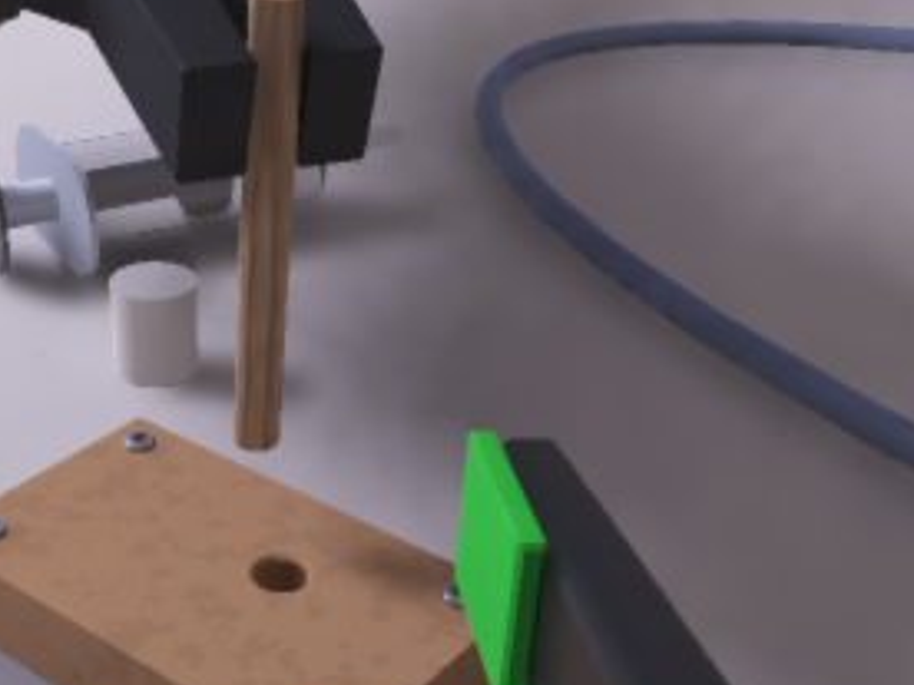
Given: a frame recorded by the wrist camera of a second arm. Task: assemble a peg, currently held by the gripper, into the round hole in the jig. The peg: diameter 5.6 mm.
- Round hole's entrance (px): (281, 573)
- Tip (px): (255, 439)
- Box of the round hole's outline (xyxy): [253, 556, 308, 590]
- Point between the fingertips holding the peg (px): (278, 116)
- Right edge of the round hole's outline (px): (308, 574)
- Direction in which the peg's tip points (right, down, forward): [-0.01, 0.82, 0.58]
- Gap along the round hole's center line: 13 mm
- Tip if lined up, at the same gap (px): (283, 483)
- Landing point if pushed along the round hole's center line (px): (254, 526)

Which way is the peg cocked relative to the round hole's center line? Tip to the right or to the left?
Left

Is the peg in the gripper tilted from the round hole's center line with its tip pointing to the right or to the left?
Left

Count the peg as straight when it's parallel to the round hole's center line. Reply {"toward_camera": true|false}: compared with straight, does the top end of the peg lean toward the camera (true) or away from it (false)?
{"toward_camera": true}

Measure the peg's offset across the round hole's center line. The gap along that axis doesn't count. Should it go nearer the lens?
Yes
